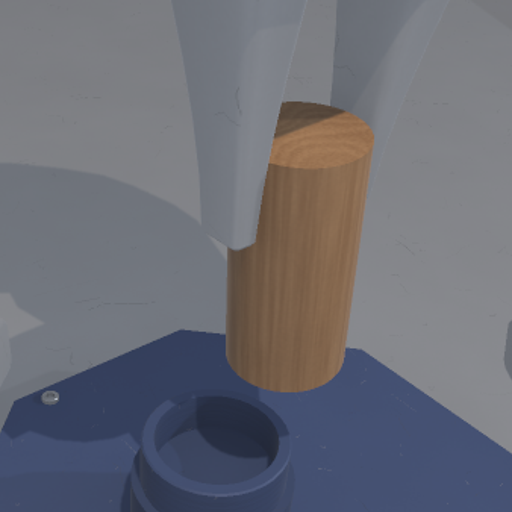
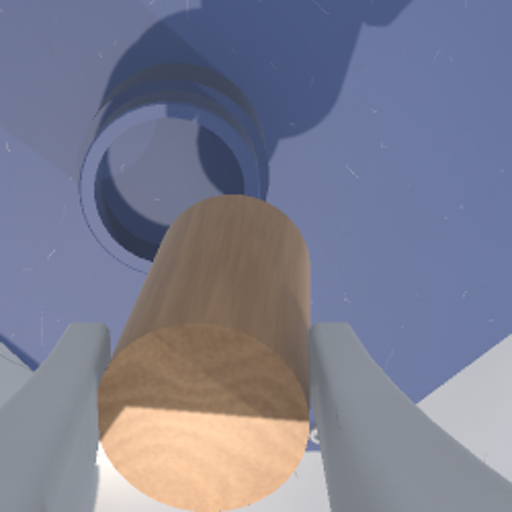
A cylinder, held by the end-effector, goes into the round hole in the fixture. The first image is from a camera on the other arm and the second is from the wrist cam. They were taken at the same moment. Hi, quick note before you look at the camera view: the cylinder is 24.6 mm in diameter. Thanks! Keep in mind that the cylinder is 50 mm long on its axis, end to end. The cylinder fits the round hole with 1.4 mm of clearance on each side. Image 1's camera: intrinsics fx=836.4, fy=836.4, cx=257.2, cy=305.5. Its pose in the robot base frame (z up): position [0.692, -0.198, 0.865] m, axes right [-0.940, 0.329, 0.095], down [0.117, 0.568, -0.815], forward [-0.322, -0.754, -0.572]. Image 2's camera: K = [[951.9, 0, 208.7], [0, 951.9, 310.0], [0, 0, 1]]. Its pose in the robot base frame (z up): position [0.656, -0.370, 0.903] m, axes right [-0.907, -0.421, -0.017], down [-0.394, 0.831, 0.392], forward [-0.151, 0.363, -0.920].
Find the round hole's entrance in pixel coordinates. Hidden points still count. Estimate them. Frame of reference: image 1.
(216,437)

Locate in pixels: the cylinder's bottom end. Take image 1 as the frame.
(284,350)

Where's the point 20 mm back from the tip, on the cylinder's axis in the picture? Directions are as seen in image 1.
(290,272)

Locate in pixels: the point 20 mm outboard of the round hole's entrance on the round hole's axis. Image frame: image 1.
(223,366)

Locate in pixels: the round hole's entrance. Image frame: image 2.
(169,193)

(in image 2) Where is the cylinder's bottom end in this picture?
(233,268)

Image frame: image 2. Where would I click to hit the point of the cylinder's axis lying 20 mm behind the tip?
(223,317)

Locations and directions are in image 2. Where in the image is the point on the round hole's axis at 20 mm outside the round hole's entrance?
(162,227)

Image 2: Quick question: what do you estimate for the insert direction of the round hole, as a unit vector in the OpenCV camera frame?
[0.02, -0.39, 0.92]

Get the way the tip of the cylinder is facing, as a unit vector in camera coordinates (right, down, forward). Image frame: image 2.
[0.10, -0.39, 0.91]

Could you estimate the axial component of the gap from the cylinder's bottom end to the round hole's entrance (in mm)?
22.4

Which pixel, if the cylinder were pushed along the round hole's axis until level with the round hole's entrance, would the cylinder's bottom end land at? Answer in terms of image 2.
(233,225)

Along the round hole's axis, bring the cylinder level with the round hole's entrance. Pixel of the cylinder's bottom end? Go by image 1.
(273,429)

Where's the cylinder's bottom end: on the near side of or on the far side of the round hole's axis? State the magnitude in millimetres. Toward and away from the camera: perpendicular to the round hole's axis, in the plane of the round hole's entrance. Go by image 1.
4.6 mm to the far side

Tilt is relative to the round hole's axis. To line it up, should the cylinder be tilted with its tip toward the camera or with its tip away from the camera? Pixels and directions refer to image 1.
Tilt it 4° with its tip toward the camera.

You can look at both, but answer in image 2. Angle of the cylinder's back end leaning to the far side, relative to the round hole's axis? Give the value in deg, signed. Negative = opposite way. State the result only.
1
